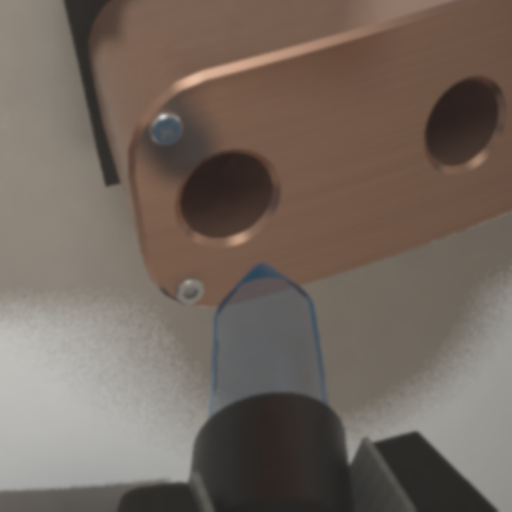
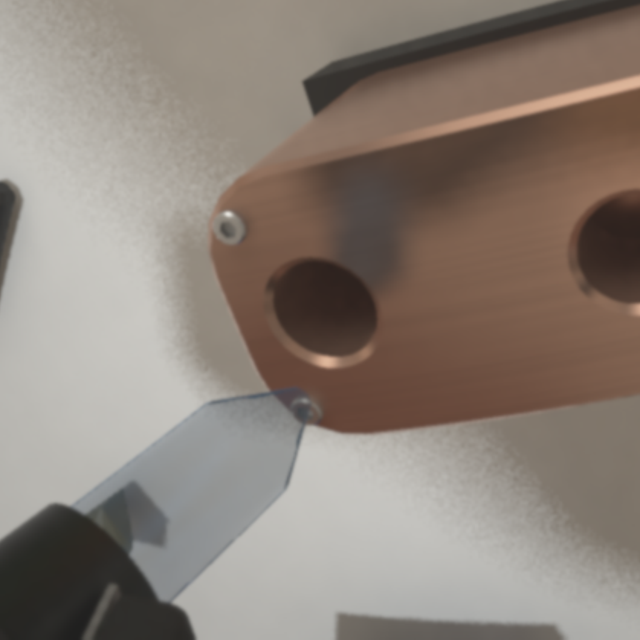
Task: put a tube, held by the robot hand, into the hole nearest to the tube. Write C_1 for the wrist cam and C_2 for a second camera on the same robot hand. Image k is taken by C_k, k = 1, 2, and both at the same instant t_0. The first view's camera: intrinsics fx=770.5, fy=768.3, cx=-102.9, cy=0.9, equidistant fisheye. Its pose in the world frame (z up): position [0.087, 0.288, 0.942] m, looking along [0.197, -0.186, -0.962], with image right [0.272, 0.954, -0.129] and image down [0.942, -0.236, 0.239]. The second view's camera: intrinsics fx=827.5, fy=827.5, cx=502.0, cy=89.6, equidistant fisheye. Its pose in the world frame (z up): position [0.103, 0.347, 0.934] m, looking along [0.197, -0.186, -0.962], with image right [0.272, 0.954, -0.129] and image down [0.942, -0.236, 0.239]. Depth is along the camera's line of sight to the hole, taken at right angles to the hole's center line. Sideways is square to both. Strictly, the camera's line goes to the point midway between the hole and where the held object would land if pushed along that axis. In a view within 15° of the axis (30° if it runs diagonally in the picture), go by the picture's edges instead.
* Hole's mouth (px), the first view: [228, 199]
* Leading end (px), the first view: [261, 272]
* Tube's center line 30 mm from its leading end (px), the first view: [269, 456]
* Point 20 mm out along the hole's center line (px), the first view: [275, 288]
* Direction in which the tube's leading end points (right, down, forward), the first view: [0.37, -0.21, 0.91]
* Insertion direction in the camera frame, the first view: [0.13, -0.24, 0.96]
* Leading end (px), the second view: [300, 398]
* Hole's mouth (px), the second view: [321, 314]
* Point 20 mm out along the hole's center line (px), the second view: [253, 415]
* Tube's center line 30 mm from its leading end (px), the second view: [92, 578]
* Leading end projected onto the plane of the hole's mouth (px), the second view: [336, 339]
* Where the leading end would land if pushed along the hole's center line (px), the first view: [234, 220]

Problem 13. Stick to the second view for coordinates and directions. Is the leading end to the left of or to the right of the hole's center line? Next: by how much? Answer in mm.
Right, 2.9 mm

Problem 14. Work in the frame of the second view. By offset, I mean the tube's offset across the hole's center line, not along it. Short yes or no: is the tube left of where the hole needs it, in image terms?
No

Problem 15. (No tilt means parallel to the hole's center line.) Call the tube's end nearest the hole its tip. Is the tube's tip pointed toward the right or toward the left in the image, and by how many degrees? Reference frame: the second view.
Toward the right, 12°

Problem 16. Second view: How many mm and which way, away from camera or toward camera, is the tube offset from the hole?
1.9 mm away from the camera.

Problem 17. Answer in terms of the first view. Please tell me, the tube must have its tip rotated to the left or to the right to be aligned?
To the left.
